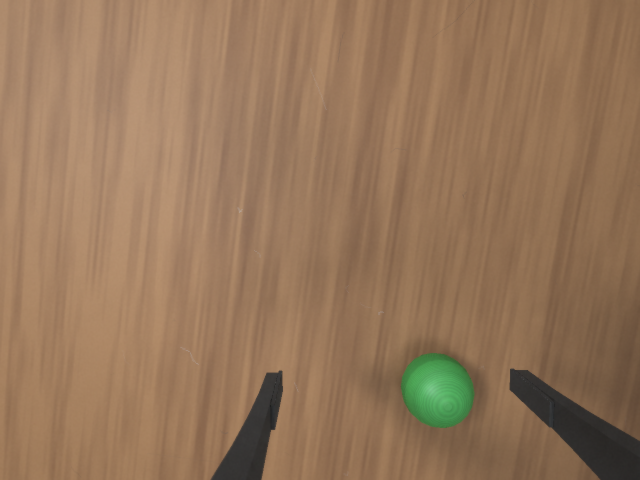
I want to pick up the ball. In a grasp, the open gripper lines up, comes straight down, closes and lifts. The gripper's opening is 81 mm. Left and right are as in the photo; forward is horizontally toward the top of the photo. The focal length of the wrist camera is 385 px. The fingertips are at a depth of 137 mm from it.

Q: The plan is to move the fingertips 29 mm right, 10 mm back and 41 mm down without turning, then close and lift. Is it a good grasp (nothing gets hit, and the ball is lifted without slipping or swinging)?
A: No
